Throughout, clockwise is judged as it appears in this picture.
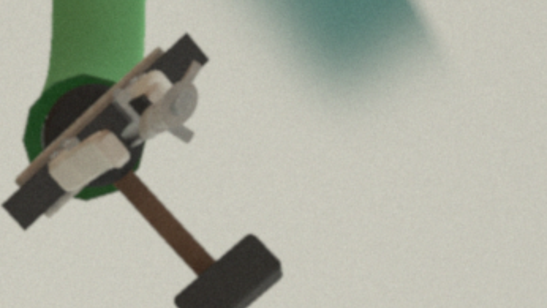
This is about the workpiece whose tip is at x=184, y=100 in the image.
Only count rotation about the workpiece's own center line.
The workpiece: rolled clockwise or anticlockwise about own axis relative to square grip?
anticlockwise
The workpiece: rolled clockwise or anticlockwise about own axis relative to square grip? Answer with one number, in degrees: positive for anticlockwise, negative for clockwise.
15.8
